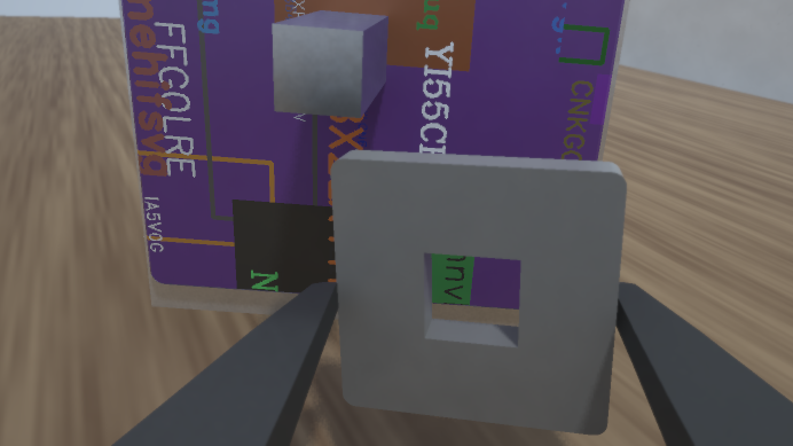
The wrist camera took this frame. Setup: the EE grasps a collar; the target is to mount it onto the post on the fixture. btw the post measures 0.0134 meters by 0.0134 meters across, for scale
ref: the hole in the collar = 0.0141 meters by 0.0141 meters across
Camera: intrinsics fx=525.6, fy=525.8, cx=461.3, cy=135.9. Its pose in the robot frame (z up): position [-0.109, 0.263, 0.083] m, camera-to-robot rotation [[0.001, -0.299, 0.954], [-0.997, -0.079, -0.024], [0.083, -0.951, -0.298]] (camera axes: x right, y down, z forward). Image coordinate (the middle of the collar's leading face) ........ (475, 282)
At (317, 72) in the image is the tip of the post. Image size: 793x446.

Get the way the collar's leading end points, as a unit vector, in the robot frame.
[0.99, -0.16, -0.06]
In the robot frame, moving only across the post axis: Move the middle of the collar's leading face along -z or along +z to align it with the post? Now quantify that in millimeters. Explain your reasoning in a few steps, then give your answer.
Move right ≈ -32.7 mm, along [0.00, -0.97, -0.23]
Move to the far side ≈ -22.9 mm, along [0.00, 0.23, -0.97]
z: -32.7 × -0.23 + -22.9 × -0.97 = 29.7 mm
Answer: 29.7 mm +z
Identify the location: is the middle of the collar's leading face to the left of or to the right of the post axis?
right
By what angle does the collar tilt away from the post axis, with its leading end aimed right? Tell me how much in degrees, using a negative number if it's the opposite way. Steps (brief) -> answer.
Leading end at (475, 282)
10 mm back along its center line: (466, 318)
If it were straight, that would be at (477, 323)
The difference has a component of 12.0 px left
At about 7.13 px/mm, that's 12.0 / 7.13 = 1.7 mm
Its tail end leans asin(1.7 / 10) = 10° that way, so its leading end points right
Answer: +10
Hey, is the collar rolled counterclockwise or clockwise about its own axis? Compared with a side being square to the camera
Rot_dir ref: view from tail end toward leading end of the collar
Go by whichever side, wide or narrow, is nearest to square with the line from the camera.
counterclockwise
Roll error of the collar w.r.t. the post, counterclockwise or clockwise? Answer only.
counterclockwise
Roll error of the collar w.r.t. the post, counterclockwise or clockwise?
counterclockwise
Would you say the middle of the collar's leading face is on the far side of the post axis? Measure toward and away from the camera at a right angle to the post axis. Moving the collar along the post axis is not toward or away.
yes
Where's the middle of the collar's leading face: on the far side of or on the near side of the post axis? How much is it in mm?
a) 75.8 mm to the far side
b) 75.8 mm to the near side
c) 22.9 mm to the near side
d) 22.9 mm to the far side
d
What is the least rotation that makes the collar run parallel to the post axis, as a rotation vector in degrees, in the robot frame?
[0, -3, 9]
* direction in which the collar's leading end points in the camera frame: [0.15, -0.23, 0.96]
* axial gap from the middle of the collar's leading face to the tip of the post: 7.2 mm
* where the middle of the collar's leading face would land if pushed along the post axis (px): (474, 258)
